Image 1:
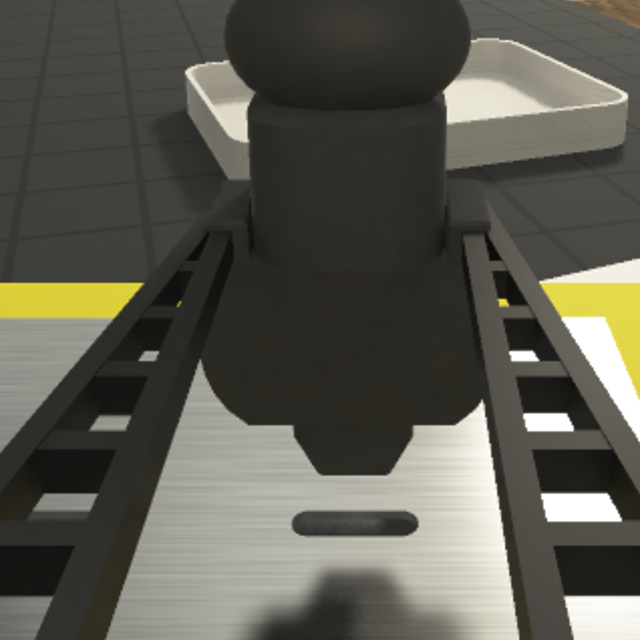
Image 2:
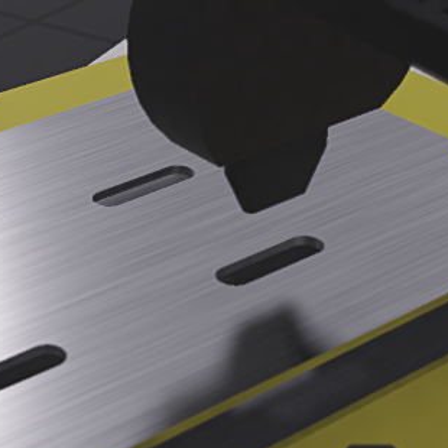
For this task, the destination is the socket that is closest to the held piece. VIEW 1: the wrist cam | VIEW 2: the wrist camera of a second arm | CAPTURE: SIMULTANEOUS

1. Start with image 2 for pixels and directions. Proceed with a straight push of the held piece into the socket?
Yes. It's lined up and straight, so push it straight in.
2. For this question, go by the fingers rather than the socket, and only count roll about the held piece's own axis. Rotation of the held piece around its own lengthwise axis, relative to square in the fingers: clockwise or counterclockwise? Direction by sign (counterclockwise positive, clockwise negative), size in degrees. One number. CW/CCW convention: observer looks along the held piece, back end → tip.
0
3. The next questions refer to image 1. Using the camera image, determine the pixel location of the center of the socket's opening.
(355, 523)
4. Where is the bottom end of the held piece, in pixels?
(354, 470)
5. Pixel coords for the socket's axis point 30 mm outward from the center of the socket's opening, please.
(352, 379)
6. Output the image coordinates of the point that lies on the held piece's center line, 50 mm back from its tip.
(350, 207)
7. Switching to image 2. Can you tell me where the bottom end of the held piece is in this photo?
(274, 200)
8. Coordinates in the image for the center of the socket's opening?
(270, 260)
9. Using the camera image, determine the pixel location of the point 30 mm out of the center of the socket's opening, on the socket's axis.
(279, 95)
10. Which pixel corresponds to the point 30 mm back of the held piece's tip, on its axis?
(283, 23)
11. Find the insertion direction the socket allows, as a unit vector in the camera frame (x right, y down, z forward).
[0.03, 0.79, 0.61]
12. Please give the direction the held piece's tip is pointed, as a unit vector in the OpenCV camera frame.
[0.03, 0.79, 0.61]
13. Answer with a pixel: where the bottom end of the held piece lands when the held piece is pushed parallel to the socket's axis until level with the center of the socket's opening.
(270, 260)
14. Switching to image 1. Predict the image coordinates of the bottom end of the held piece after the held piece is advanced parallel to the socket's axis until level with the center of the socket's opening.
(355, 523)
